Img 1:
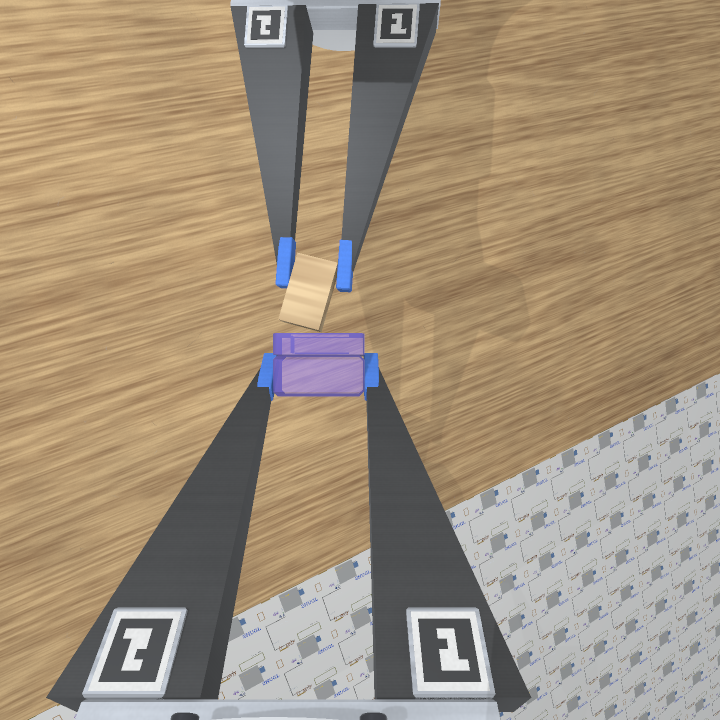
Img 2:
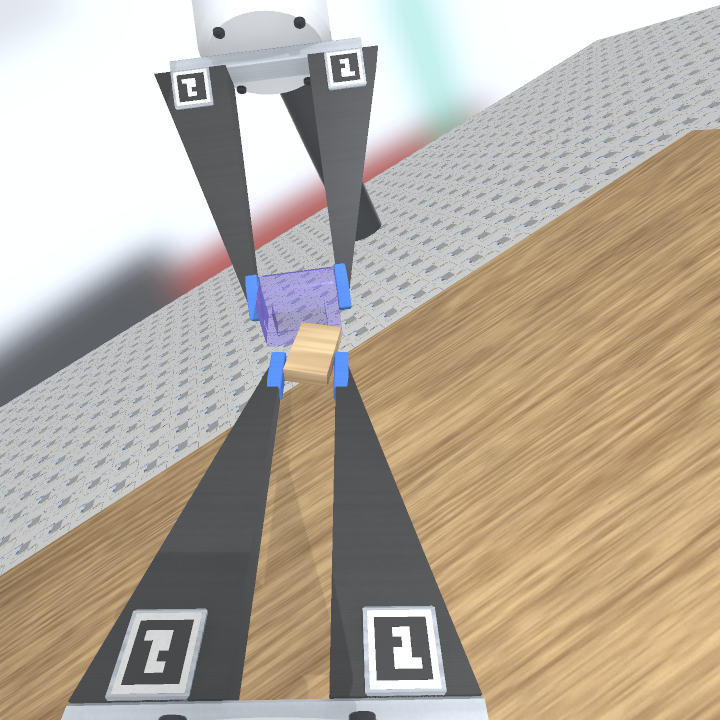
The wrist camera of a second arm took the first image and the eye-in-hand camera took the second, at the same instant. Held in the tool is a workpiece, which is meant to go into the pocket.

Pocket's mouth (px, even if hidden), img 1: (320, 335)
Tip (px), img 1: (300, 325)
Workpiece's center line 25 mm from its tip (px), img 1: (316, 268)
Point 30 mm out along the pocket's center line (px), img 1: (320, 262)
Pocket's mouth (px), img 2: (300, 321)
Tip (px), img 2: (321, 330)
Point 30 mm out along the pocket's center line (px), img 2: (301, 369)
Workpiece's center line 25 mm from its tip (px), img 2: (307, 371)
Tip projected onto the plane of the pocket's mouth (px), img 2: (321, 324)
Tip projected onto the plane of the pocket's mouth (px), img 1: (300, 336)
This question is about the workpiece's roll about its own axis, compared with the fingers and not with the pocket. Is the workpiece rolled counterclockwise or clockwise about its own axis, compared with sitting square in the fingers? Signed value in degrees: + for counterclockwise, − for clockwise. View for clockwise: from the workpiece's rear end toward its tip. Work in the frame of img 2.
0
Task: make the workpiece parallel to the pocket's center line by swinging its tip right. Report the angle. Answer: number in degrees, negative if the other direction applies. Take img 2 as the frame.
-15
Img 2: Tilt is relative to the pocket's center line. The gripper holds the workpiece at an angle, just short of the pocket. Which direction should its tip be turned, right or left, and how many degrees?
Left, 15 degrees
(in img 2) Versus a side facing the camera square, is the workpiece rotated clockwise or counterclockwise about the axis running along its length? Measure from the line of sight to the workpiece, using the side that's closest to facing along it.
Counterclockwise
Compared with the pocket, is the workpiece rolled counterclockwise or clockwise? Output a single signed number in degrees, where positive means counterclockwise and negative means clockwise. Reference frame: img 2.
-6
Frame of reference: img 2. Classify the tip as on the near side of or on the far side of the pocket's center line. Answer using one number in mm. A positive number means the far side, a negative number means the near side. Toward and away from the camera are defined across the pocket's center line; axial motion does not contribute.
1.7
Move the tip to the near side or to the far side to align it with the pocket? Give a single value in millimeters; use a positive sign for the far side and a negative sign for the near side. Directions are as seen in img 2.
-1.7
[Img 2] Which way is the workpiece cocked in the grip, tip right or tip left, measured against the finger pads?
Right
